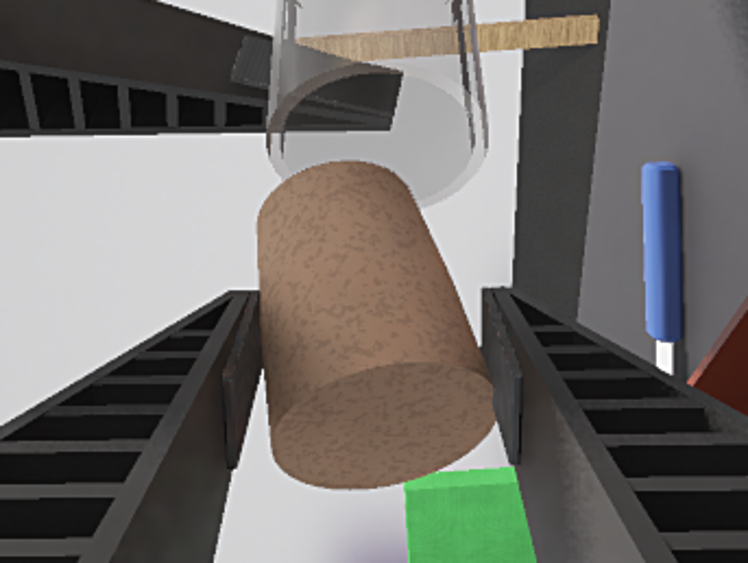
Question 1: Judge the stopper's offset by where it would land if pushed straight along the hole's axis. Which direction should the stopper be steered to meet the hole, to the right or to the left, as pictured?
It should be steered to the right.
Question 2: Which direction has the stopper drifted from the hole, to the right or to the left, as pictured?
It has drifted to the left.
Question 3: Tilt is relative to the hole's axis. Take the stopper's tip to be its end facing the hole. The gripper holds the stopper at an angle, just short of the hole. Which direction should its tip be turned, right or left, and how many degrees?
Right, 10.5 degrees
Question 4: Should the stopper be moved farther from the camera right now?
No
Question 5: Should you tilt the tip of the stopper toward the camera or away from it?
toward
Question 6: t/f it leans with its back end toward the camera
true
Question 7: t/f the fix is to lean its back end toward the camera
false
